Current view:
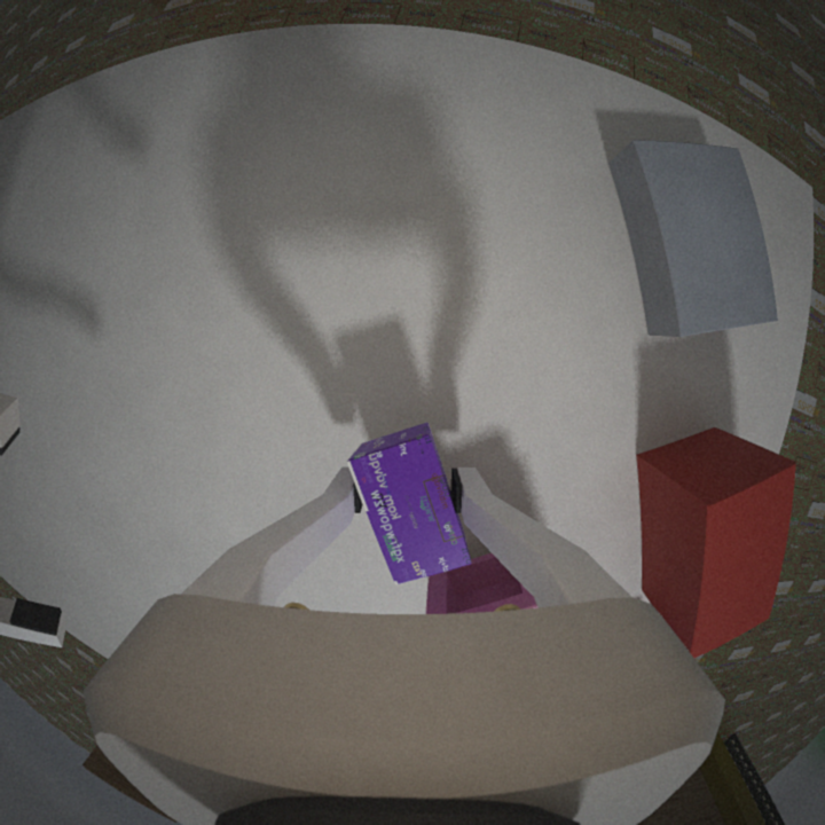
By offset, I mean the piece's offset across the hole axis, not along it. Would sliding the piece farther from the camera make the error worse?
Yes
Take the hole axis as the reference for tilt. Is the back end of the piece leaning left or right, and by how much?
Right, 2.8°
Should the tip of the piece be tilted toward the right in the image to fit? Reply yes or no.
yes
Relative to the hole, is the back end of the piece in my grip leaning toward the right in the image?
Yes
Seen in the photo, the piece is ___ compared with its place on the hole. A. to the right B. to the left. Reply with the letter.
B
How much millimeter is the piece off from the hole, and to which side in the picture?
15.5 mm to the left
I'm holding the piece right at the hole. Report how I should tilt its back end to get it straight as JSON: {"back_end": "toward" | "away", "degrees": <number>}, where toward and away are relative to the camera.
{"back_end": "toward", "degrees": 3.3}
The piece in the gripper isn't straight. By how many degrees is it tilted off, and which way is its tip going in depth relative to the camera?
3.3°, tip toward the camera
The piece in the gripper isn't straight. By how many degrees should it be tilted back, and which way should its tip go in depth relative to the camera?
3.3°, tip away from the camera
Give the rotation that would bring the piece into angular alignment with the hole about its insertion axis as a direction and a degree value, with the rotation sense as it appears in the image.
clockwise 4.2 deg
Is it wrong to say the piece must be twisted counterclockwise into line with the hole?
Yes
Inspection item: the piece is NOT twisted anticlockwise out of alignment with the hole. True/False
False
